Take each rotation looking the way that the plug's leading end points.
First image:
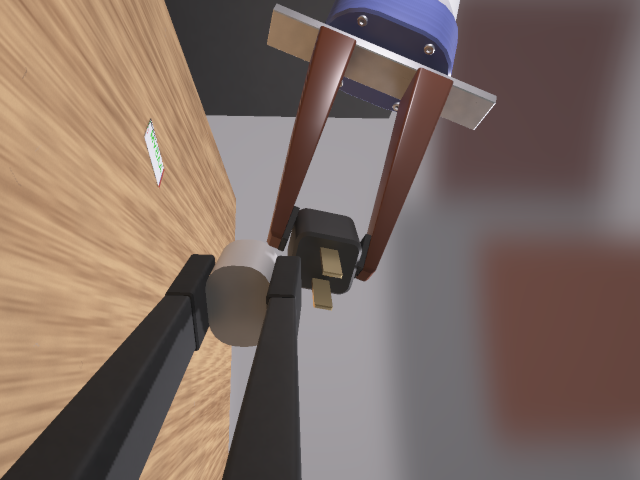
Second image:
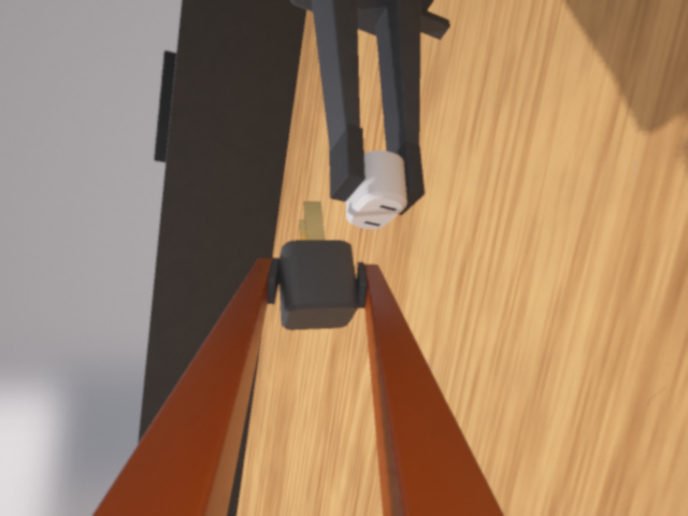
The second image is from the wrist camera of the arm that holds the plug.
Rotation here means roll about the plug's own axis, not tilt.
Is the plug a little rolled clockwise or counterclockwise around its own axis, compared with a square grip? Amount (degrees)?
Clockwise, 7°
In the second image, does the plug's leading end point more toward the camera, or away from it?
Away
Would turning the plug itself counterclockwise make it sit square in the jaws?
Yes
